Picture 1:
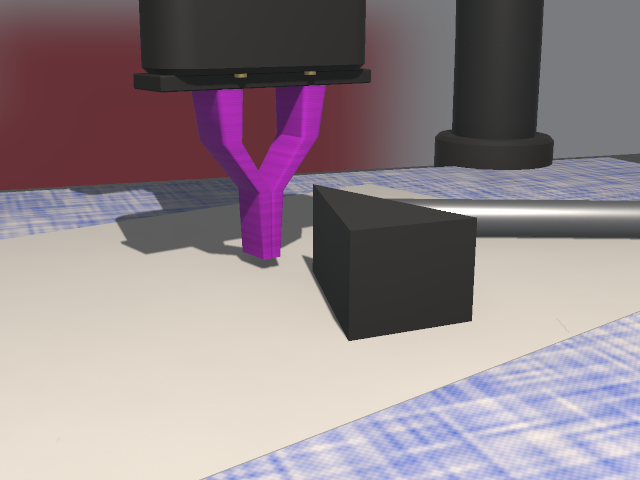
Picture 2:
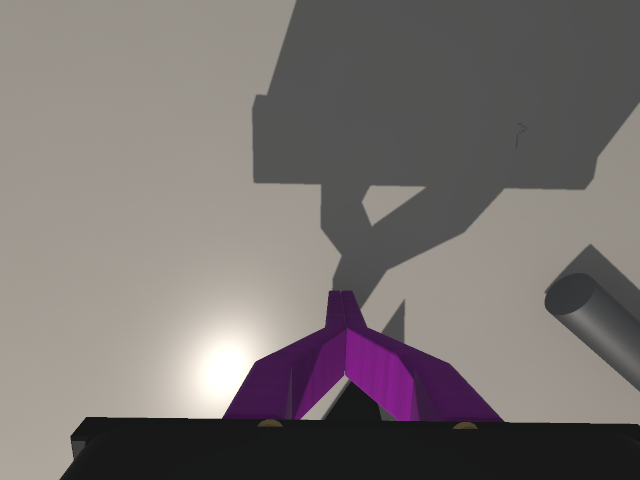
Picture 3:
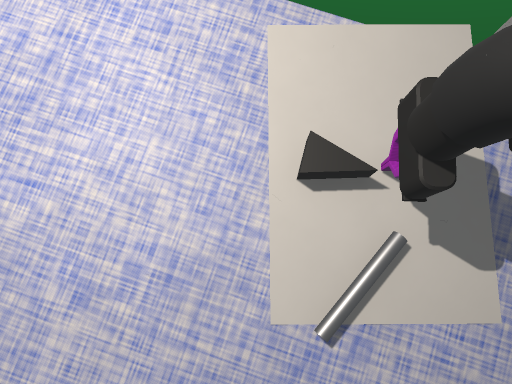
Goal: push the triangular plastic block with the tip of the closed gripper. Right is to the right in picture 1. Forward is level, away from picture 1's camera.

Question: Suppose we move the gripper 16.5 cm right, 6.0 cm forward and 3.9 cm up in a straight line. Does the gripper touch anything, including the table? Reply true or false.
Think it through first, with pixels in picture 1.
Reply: Path of the gripper's tip: (261, 254) to (607, 147)
Height above the table: 0.5 cm to 4.4 cm
Nothing is in the way.
Answer: false
